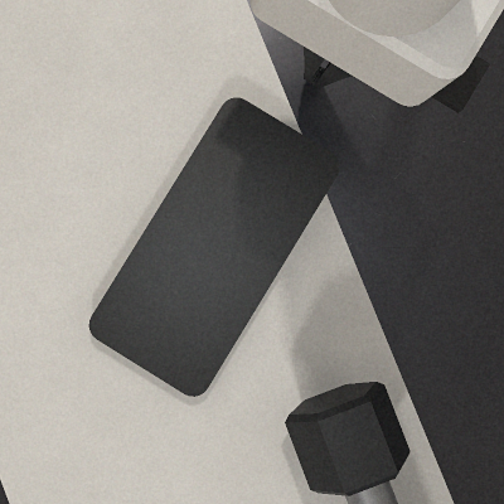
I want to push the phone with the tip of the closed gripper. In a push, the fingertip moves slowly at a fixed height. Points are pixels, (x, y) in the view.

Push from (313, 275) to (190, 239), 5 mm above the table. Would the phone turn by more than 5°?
No.
